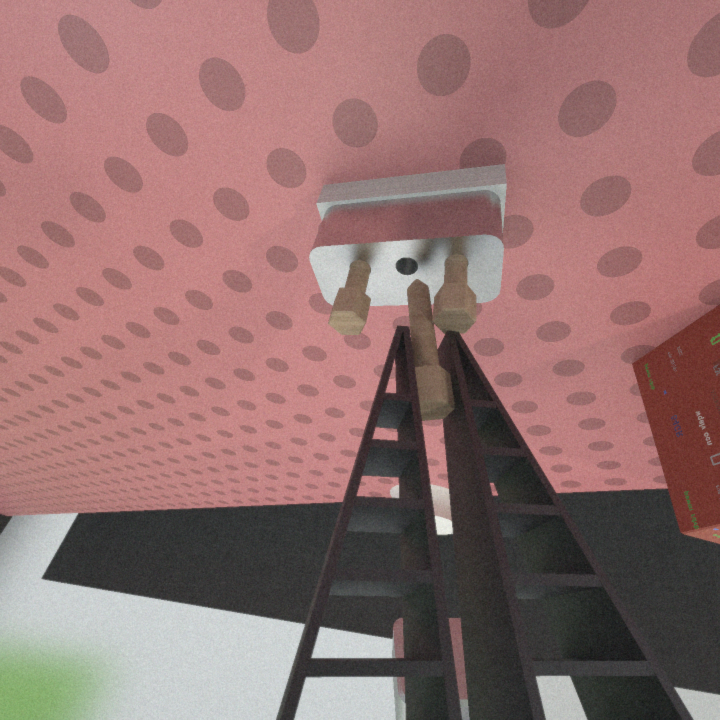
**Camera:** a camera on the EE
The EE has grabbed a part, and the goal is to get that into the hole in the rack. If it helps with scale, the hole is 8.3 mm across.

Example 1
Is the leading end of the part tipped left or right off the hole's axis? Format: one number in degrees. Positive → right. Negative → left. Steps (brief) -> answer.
Leading end at [416, 281]
50 mm back along its center line: [430, 402]
If it were straight, that would be at [402, 399]
The difference has a component of 28.7 px right
At about 3.52 px/mm, that's 28.7 / 3.52 = 8.2 mm
Its tail end leans asin(8.2 / 50) = 9° that way, so its leading end points left
=> -9
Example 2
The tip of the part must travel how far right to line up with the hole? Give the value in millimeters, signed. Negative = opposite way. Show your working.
Leading end at [416, 281], hole at [406, 266]
Gap along the axis ≈ 5.0 mm
Pushed straight in, it lands at [417, 272]
Its miss has a component of 11.8 px right
Scale that way ≈ 2.75 px/mm
Offset = 11.8 / 2.75 = 4.3 mm
=> -4.3
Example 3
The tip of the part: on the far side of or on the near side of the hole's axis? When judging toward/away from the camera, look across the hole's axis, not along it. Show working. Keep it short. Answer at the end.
Leading end at [416, 281], hole at [406, 266]
Gap along the axis ≈ 5.0 mm
Pushed straight in, it lands at [417, 272]
Its miss has a component of 4.3 px to the far side
Scale that way ≈ 2.14 px/mm
Offset = 4.3 / 2.14 = 2.0 mm
=> Far side
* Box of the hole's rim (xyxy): [395, 257, 418, 275]
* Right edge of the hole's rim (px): [418, 267]
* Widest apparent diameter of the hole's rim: 23 px
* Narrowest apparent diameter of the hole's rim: 18 px
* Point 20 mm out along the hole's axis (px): [400, 305]
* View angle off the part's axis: 44°
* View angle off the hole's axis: 40°
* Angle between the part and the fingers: 0°
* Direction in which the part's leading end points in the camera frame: [0.00, -0.81, 0.58]
